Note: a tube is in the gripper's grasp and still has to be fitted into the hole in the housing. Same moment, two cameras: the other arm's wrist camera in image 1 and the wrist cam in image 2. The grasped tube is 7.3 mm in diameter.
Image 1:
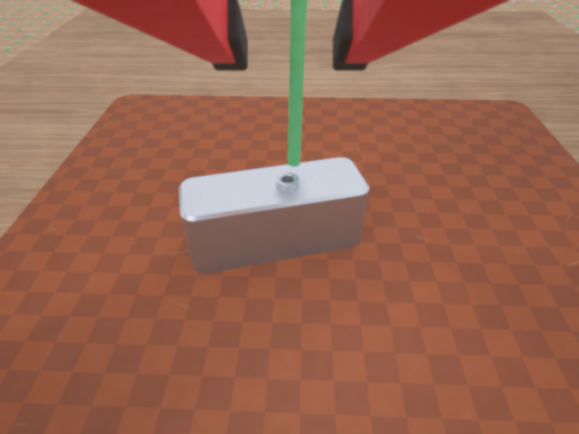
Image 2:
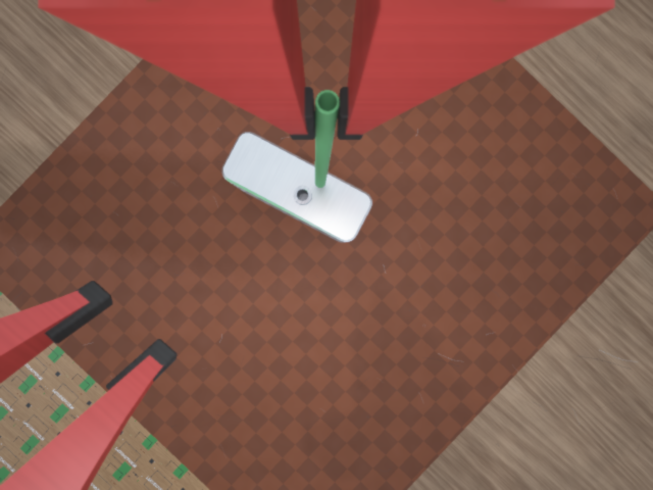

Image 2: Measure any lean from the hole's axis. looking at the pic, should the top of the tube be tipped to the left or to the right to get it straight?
left
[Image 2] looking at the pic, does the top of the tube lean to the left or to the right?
right
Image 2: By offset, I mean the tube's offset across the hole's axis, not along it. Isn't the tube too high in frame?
Yes
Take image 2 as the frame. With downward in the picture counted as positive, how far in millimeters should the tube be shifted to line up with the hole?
+8.0 mm
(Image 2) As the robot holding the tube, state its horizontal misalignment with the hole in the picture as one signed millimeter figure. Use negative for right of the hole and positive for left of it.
-12.0 mm
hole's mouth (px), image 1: (287, 178)
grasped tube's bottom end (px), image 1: (294, 163)
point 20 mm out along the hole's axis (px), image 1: (287, 147)
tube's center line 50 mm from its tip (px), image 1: (296, 77)
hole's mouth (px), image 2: (302, 194)
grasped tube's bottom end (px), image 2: (320, 182)
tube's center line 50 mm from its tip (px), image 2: (322, 160)
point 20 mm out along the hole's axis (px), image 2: (300, 189)
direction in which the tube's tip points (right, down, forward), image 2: [-0.04, 0.01, 1.00]
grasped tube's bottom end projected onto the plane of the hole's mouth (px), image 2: (320, 182)
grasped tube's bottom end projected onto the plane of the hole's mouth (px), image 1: (294, 164)
